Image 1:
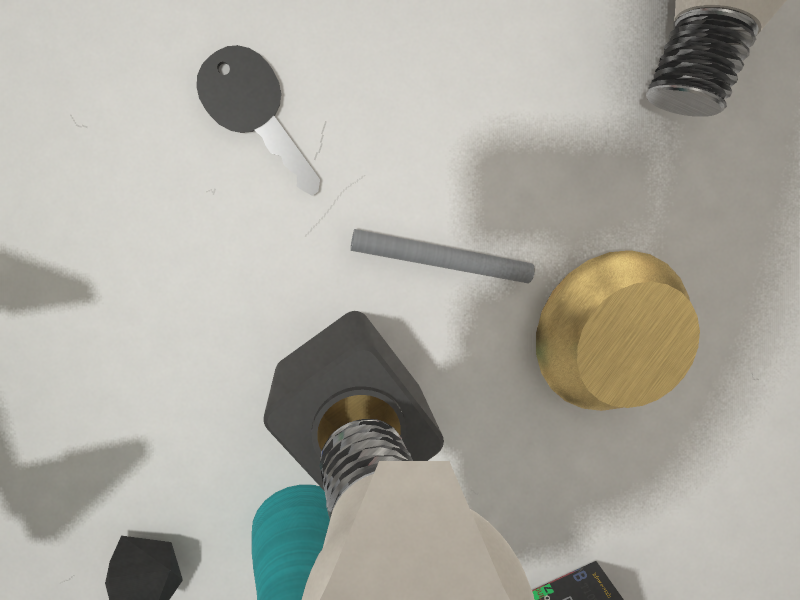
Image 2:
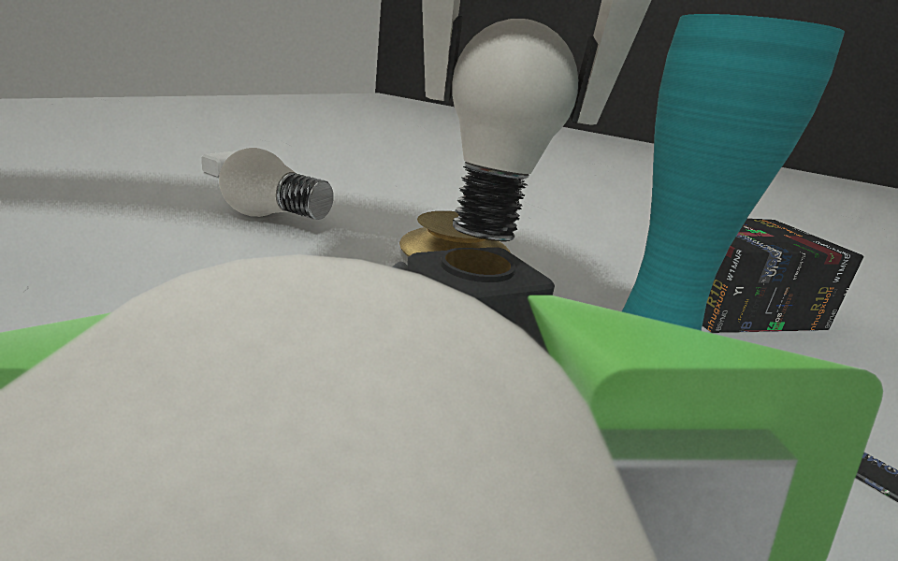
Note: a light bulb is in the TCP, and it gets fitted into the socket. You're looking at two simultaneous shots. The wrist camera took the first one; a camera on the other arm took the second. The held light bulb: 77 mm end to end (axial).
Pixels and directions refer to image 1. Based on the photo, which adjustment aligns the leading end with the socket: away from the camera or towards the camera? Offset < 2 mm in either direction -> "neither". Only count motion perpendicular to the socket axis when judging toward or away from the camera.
neither
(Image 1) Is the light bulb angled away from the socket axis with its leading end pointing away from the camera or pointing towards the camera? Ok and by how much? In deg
Towards, 4 deg
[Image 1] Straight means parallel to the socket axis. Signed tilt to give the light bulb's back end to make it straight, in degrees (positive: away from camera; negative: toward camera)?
-4°
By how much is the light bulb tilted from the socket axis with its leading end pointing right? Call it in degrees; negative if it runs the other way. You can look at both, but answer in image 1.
-6
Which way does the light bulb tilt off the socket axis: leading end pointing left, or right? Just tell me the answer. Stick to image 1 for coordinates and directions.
Left
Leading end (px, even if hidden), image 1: x=361, y=455
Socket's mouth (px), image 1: x=359, y=433
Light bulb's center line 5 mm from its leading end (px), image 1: x=365, y=465
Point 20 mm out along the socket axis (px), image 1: x=364, y=469
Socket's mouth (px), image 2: x=478, y=261
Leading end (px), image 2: x=483, y=232
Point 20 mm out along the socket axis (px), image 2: x=485, y=213
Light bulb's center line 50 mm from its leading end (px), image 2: x=511, y=101
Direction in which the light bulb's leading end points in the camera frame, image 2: [-0.18, 0.94, 0.30]
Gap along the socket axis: 12.3 mm
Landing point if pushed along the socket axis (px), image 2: x=478, y=261
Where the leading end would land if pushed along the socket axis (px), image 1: x=358, y=433
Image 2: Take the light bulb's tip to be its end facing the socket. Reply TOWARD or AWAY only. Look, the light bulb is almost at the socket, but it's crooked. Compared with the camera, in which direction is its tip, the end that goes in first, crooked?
TOWARD
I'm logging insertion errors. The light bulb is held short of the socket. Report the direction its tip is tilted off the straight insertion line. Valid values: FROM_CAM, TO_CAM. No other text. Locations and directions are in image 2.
TO_CAM
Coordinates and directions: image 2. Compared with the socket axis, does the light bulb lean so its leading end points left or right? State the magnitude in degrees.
Left, 3 deg
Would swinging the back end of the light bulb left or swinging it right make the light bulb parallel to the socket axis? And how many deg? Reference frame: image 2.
Left, 3 deg
